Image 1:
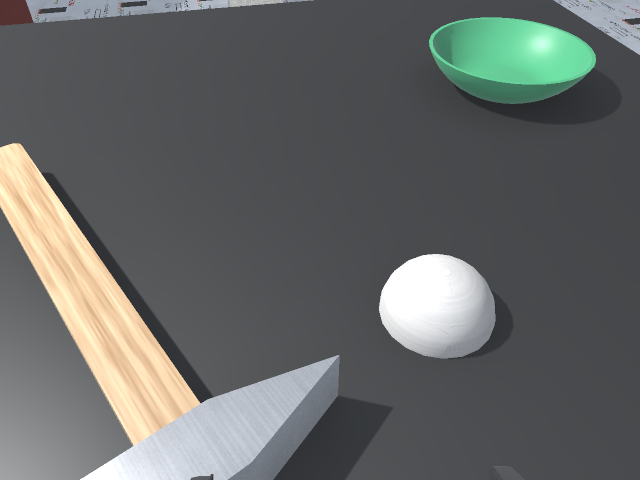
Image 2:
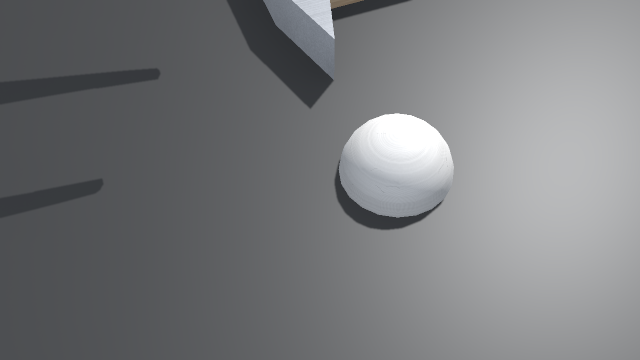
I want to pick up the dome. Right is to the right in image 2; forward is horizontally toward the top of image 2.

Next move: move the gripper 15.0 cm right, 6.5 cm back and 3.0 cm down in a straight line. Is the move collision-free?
Yes
